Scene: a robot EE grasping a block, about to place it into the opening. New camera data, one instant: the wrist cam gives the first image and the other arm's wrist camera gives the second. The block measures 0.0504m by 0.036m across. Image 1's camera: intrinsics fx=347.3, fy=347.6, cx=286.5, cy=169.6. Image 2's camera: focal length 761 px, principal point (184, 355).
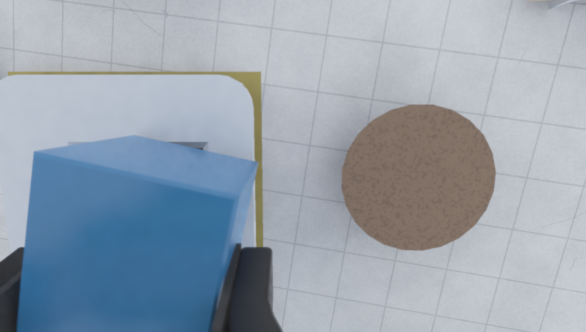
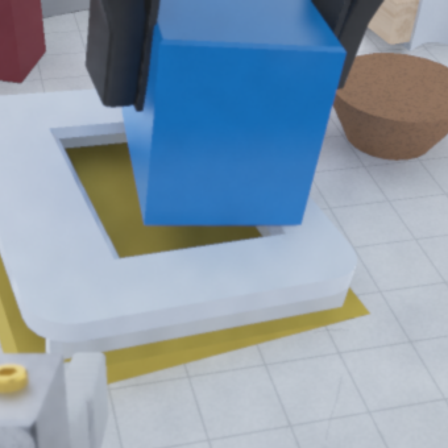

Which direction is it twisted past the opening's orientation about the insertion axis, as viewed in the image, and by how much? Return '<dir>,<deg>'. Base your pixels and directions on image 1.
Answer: clockwise,12
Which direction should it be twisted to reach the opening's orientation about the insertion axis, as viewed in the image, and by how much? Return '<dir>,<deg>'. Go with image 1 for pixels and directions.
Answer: counterclockwise,12
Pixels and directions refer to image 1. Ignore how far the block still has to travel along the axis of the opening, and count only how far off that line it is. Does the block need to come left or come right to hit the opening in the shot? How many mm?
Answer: Left, 11.9 mm
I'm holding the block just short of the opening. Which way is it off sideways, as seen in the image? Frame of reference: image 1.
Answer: Right.
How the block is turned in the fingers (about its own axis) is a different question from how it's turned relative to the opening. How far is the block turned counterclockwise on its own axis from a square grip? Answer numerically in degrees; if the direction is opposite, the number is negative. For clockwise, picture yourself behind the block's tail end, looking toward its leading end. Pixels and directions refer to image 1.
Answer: -12
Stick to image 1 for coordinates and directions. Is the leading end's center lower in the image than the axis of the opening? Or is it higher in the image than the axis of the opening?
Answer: higher
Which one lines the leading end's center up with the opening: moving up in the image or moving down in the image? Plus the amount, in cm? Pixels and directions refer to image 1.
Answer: down, 0.12 cm
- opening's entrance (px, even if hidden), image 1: (144, 232)
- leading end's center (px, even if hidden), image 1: (182, 229)
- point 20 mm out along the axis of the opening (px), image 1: (111, 261)
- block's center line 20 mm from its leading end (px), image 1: (158, 257)
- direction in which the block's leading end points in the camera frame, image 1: [0.00, -0.17, 0.99]
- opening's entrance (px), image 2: (160, 178)
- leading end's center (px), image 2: (204, 167)
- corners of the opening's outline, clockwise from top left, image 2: (58, 131), (192, 119), (274, 229), (120, 252)
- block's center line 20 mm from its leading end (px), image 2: (215, 89)
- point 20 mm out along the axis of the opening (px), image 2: (168, 99)
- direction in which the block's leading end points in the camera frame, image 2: [-0.11, 0.71, 0.70]
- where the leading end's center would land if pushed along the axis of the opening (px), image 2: (204, 170)
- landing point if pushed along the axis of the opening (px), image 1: (183, 229)
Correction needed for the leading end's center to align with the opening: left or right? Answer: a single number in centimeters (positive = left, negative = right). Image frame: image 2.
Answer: 1.02
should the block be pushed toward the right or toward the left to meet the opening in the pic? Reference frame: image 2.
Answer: toward the left
